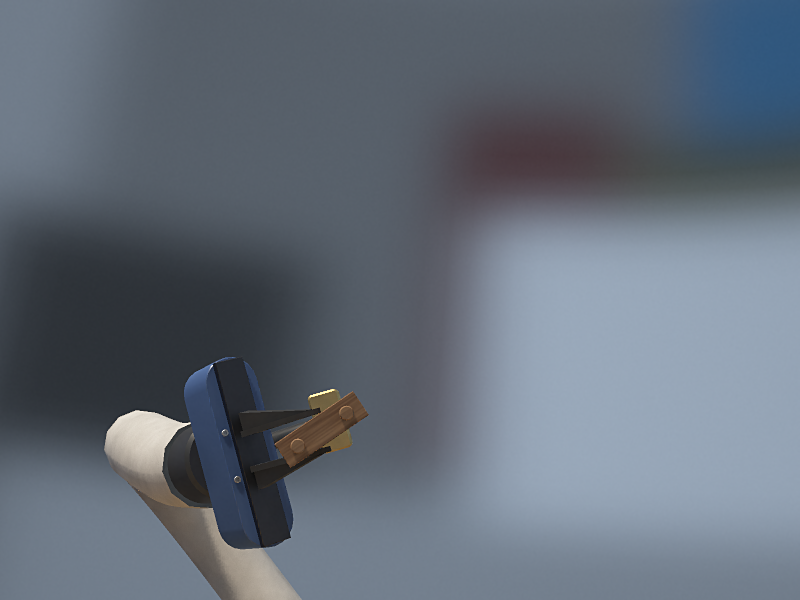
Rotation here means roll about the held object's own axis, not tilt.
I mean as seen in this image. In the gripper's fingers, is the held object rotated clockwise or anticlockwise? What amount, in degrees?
18° anticlockwise
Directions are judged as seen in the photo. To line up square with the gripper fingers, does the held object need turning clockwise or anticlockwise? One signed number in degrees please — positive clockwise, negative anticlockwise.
18
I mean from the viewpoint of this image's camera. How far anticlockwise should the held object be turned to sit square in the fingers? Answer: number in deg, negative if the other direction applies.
-18
